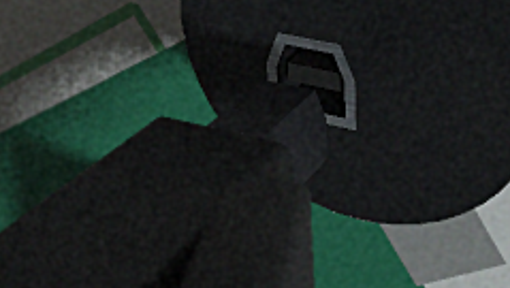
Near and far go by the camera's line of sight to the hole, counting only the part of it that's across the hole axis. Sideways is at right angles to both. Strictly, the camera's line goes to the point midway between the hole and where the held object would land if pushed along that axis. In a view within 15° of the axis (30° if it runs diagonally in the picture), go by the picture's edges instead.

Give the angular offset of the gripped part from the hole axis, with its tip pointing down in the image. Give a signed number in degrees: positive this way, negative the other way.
1

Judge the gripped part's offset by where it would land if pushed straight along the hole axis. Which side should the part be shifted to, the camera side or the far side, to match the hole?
The far side, 2.6 mm.

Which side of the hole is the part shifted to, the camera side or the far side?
The camera side, 2.6 mm.

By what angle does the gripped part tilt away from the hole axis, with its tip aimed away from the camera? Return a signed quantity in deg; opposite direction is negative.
3

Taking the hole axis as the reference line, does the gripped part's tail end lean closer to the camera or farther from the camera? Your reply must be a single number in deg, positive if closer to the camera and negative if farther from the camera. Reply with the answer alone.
3
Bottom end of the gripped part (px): (291, 117)
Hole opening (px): (310, 80)
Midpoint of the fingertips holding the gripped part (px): (108, 255)
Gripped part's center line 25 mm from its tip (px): (136, 257)
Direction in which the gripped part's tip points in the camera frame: [0.37, -0.37, 0.85]
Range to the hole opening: 10.4 cm
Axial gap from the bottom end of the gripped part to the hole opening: 9.1 mm
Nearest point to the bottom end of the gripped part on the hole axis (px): (267, 119)
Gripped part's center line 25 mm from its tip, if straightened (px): (132, 267)
